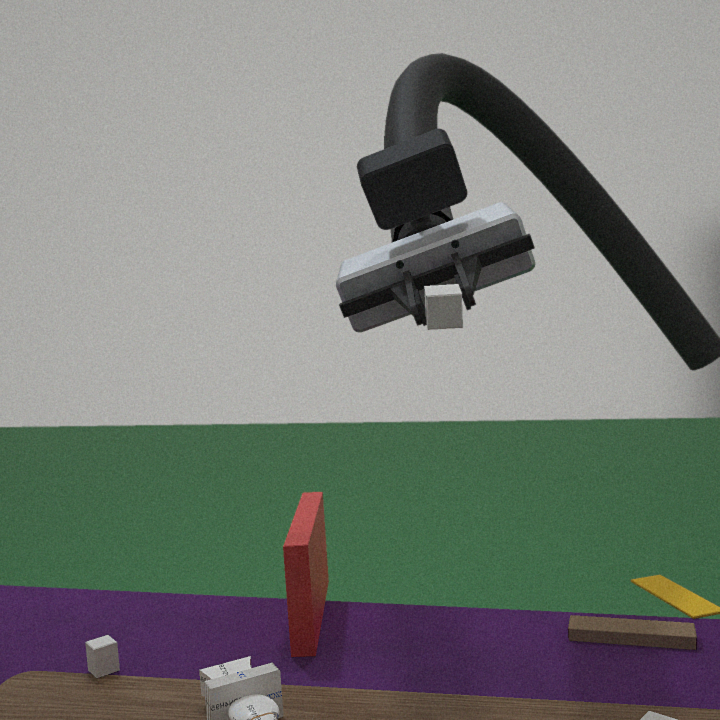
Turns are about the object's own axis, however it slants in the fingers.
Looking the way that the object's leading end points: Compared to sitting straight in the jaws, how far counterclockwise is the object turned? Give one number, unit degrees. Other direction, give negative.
17
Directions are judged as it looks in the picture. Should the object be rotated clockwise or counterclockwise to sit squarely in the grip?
counterclockwise
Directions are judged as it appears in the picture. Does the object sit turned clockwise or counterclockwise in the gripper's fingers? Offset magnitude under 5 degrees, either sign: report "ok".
clockwise
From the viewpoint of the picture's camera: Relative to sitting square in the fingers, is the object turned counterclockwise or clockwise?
clockwise
